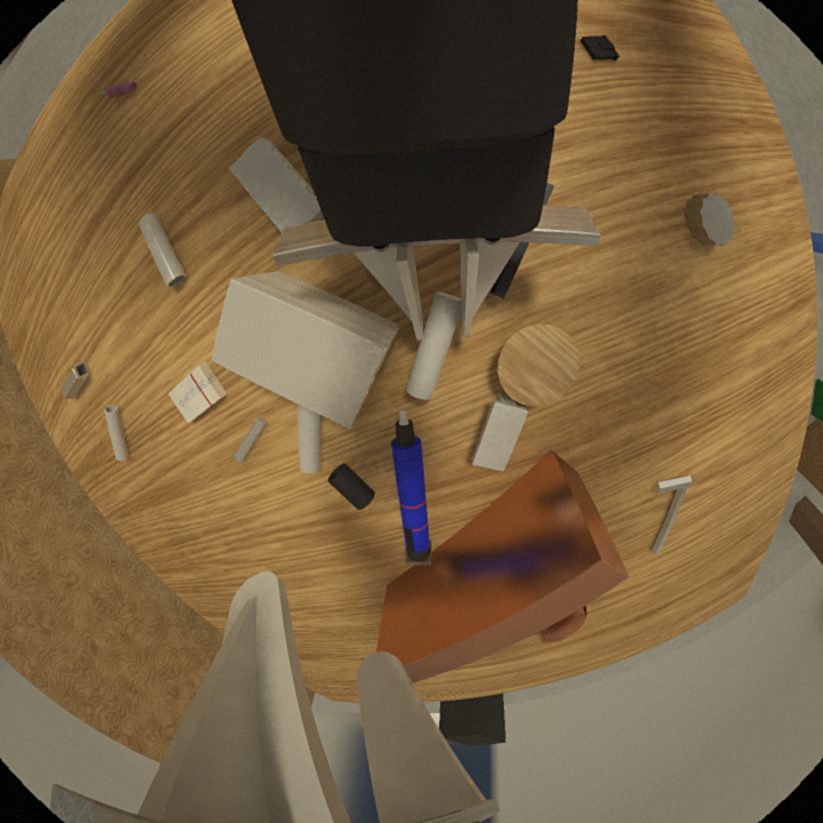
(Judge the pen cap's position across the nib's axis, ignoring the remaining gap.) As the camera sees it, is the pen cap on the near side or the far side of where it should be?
the near side
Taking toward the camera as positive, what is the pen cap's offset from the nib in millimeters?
4.5 mm
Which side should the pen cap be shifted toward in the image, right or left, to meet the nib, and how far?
Left, 9.3 mm
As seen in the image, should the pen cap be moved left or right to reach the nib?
Left
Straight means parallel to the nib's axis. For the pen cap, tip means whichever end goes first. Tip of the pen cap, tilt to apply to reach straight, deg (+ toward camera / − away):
4°
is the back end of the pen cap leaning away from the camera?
no
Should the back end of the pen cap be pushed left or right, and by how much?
Left, 21°
